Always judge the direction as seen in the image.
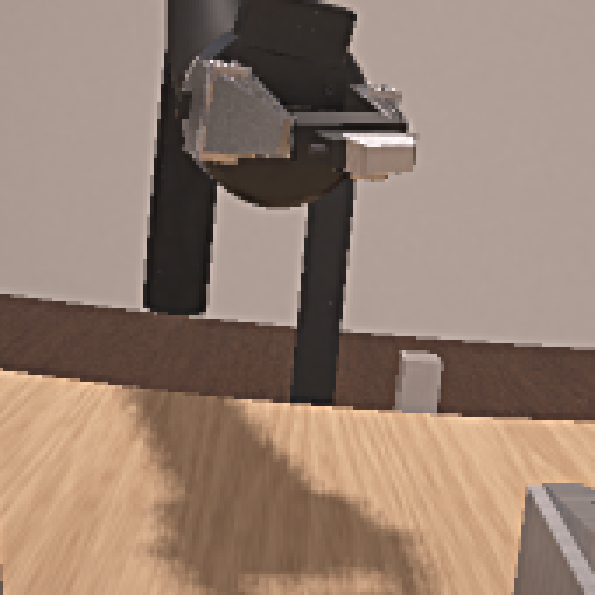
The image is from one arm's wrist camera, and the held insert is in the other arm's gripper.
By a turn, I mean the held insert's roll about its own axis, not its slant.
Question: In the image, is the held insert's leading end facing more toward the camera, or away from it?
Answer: toward
